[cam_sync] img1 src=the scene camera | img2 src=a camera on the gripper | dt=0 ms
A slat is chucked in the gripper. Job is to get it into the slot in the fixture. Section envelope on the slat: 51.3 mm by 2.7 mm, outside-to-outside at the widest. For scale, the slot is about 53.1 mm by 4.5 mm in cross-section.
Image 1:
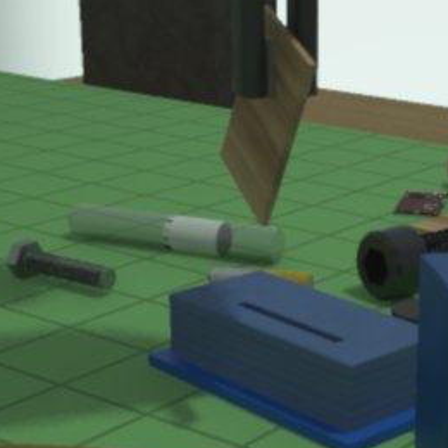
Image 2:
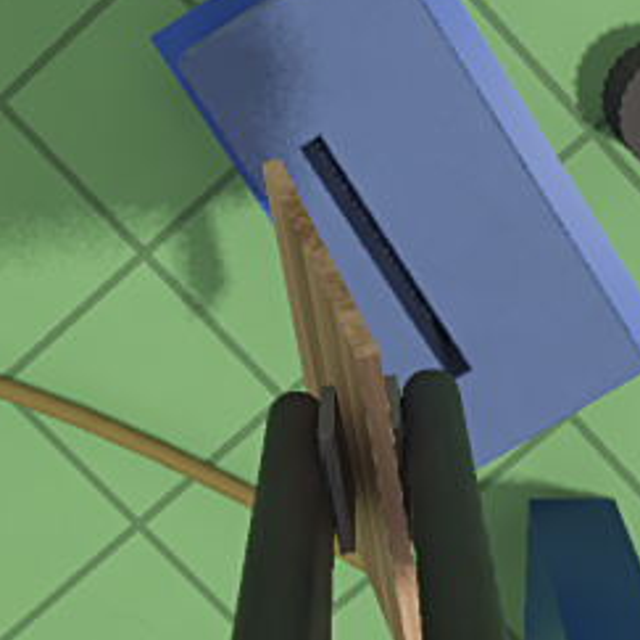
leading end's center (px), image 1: [242, 189]
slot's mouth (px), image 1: [288, 320]
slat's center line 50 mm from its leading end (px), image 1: [282, 51]
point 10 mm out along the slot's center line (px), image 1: [288, 293]
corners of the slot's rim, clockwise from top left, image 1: [234, 303], [244, 300], [345, 339], [335, 342]
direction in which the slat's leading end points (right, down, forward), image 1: [-0.32, 0.85, 0.42]
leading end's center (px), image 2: [298, 309]
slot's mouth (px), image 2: [386, 260]
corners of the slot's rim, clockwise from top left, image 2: [299, 148], [320, 135], [472, 370], [451, 382]
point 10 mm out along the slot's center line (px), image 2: [388, 275]
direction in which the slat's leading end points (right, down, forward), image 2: [-0.23, -0.39, 0.89]
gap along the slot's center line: 46 mm
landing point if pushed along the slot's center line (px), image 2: [308, 234]
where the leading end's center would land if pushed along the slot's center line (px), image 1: [244, 318]
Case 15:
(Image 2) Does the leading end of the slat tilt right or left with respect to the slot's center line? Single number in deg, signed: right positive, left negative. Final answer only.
-14
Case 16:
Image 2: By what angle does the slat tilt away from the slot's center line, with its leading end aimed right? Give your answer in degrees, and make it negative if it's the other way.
-14
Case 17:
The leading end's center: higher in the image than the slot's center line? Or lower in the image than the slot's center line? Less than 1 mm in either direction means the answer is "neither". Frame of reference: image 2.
higher
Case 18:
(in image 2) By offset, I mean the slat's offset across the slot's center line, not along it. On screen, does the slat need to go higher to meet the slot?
No
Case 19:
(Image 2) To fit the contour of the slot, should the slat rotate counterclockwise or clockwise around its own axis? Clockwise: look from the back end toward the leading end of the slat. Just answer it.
counterclockwise
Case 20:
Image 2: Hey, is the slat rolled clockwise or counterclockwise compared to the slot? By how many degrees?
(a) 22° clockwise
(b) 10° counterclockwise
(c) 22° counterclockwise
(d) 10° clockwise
a
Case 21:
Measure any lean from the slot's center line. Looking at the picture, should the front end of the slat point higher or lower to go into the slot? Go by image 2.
lower
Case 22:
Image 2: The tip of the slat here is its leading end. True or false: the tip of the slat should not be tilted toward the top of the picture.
True
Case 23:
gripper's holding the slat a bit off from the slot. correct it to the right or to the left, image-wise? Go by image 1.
to the right
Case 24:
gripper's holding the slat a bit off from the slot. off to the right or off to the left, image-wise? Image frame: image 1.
to the left
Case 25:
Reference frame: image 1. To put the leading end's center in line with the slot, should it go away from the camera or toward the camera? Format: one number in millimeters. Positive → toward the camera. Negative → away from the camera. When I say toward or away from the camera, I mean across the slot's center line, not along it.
+3
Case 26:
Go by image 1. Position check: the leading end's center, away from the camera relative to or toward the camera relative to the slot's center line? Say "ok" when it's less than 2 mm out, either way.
away
